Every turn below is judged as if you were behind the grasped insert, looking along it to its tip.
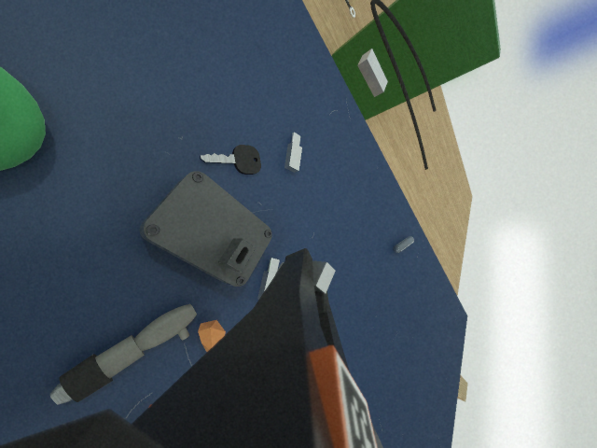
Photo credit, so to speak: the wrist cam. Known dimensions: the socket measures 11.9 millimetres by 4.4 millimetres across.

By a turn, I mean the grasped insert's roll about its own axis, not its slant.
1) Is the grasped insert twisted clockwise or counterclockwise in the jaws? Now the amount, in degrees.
19 degrees counterclockwise
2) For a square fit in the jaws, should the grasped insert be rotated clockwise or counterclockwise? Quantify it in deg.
19 degrees clockwise
